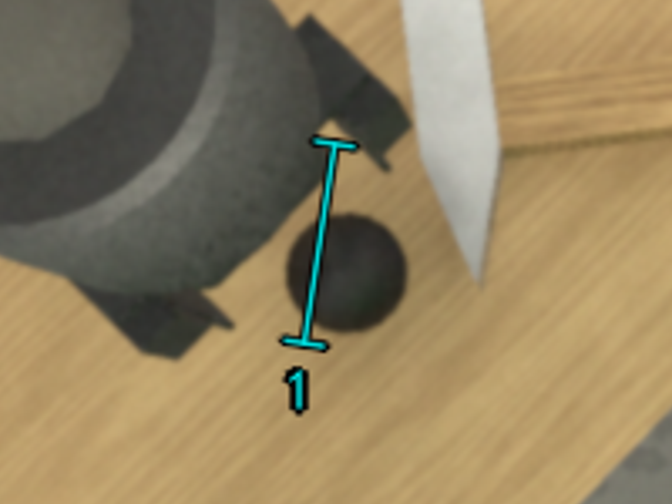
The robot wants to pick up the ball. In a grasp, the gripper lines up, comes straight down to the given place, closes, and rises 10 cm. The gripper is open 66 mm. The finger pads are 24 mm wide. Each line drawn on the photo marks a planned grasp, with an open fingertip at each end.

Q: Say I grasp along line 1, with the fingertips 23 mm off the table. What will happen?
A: It's held firmly, and lifts cleanly.
